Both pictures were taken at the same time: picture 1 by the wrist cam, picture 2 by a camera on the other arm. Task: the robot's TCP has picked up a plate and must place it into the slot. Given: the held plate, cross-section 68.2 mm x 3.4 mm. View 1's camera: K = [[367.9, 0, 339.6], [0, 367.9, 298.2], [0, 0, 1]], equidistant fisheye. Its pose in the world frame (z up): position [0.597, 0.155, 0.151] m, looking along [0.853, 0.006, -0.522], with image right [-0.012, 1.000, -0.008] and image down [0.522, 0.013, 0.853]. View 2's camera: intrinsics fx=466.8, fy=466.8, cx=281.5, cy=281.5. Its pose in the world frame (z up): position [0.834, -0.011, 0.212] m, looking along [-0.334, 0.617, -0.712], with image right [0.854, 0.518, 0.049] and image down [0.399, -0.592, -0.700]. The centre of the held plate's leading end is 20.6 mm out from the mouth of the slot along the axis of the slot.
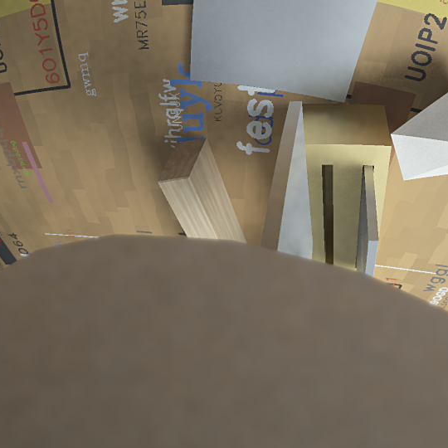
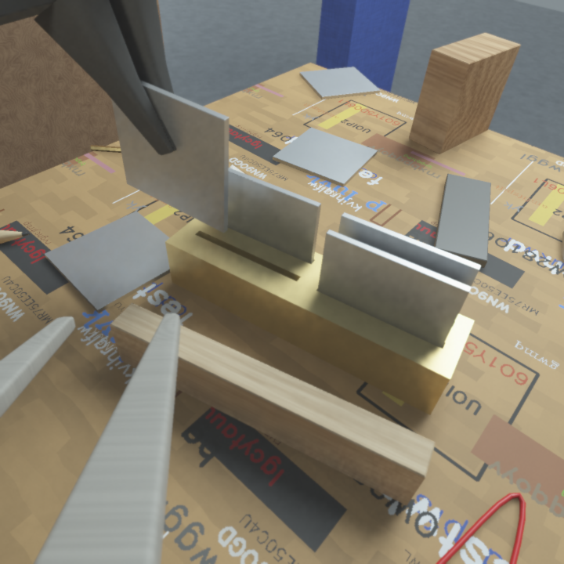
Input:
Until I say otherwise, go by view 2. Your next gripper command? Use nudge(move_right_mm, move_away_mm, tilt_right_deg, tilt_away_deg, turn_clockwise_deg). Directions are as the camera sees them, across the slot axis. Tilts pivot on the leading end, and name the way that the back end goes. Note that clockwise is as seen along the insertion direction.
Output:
nudge(36.8, -21.0, -2, 3, 0)
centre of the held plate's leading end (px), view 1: [303, 185]
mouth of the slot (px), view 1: [328, 223]
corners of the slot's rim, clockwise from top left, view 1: [321, 164], [333, 164], [333, 267], [325, 267]
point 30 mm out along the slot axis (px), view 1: [326, 276]
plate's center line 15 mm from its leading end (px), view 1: [299, 217]
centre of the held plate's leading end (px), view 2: [175, 206]
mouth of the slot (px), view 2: [245, 254]
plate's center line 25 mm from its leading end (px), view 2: [172, 168]
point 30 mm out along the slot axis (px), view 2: [245, 212]
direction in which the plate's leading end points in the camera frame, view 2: [-0.10, 0.67, 0.74]
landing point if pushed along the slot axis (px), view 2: [179, 235]
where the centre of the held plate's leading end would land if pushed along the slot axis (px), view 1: [307, 150]

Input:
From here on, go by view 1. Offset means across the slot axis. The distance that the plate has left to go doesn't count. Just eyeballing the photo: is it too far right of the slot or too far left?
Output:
It's too far left.

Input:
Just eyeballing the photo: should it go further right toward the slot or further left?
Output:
It should go further right.
